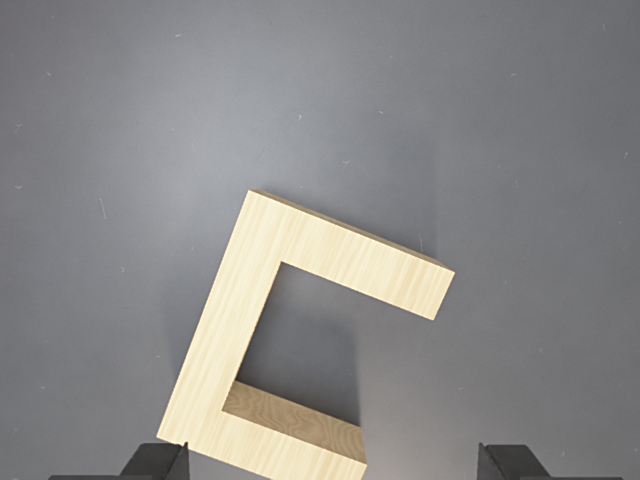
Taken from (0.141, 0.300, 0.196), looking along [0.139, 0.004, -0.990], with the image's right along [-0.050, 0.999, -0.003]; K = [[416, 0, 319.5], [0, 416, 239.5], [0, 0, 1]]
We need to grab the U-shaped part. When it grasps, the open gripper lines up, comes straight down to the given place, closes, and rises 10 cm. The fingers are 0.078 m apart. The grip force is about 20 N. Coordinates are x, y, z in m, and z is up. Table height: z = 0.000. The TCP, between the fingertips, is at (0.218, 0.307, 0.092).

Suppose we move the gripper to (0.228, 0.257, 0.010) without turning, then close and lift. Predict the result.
It's held firmly, and lifts cleanly.

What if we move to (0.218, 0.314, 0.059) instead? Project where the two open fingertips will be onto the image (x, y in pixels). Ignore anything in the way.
(240, 406) and (462, 406)

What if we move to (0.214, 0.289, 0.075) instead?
(149, 419) and (400, 419)
